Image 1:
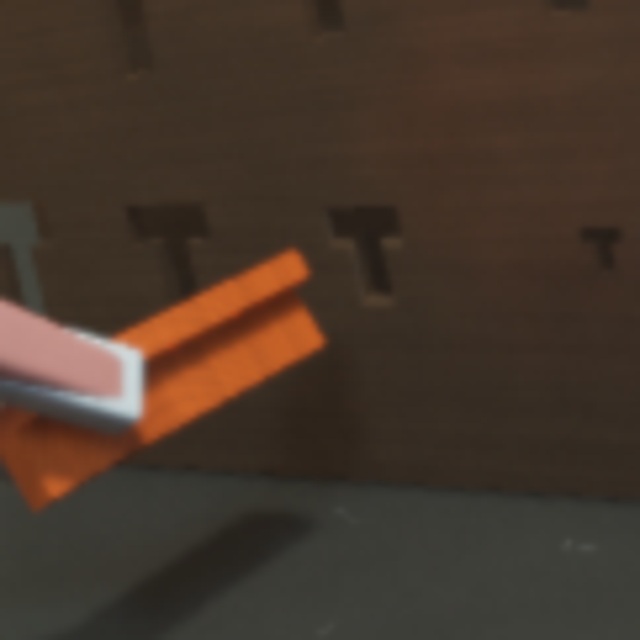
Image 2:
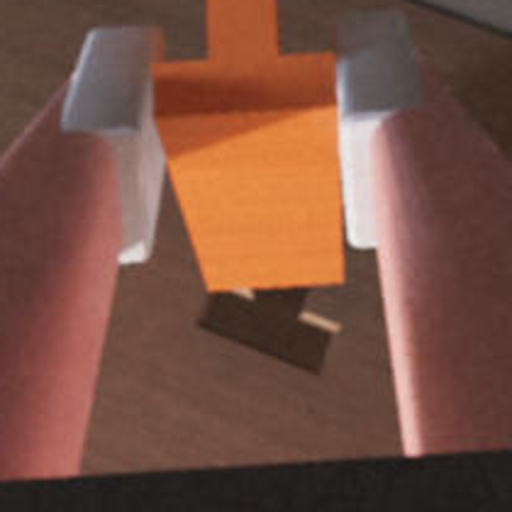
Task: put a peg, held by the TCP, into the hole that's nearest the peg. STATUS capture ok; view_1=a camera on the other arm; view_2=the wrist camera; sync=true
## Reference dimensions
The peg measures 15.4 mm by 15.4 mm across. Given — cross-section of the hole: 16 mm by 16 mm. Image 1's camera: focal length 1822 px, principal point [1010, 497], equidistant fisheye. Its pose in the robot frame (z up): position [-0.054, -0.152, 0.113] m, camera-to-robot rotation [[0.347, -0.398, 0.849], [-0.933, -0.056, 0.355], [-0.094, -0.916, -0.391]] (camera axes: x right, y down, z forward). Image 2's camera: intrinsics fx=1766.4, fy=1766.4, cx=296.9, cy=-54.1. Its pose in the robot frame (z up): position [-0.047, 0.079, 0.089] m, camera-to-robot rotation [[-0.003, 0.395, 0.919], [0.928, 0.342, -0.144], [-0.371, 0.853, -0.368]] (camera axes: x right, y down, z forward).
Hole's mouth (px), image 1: [367, 255]
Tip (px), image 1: [291, 310]
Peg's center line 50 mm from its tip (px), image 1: [79, 423]
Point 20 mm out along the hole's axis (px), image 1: [293, 292]
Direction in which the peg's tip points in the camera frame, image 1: [0.32, -0.40, 0.86]
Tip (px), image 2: [272, 221]
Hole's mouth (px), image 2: [283, 287]
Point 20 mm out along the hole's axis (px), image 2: [283, 250]
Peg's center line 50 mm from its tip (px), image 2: [250, 78]
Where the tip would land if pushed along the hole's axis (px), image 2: [274, 267]
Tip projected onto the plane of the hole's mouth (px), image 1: [379, 266]
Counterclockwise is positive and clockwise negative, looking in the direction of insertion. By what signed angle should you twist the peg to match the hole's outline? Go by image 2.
-25.0°
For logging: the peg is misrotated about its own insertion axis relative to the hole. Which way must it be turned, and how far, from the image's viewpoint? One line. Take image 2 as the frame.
clockwise 25.0 degrees
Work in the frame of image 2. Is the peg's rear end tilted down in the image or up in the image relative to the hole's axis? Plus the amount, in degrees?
Up, 0.5°
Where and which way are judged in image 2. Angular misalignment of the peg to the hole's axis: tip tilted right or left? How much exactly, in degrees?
Right, 1.8°
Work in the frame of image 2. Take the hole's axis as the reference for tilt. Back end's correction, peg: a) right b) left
a
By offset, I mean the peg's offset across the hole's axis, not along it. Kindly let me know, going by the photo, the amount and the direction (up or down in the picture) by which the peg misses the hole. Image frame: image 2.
Up, 3 mm
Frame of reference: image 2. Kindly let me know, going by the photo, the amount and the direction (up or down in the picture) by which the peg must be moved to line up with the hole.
Down, 3 mm
